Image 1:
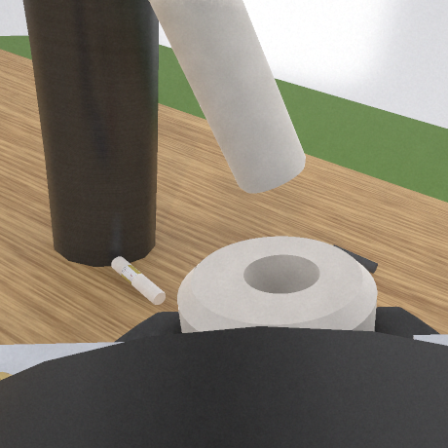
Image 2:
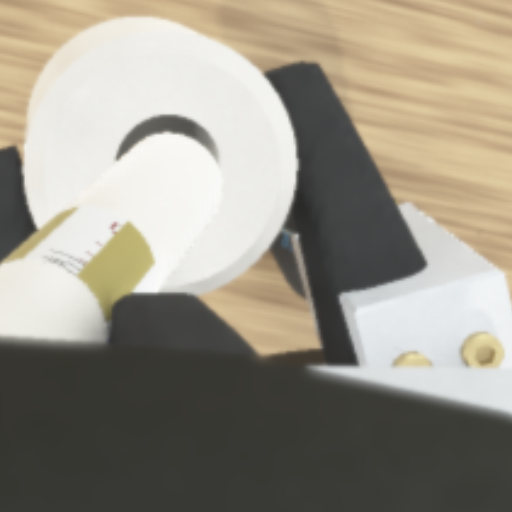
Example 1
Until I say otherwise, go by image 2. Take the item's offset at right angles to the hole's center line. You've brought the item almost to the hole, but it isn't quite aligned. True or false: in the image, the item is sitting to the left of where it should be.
True
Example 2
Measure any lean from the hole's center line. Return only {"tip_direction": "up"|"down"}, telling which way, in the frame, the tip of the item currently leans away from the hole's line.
{"tip_direction": "up"}
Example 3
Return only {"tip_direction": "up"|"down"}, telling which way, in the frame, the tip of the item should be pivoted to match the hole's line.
{"tip_direction": "down"}
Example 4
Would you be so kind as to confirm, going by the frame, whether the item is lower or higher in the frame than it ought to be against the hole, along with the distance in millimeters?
Higher, 1.1 mm
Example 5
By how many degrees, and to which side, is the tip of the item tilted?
20° to the right
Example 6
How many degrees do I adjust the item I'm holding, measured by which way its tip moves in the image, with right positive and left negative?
-20°
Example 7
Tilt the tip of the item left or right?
Left
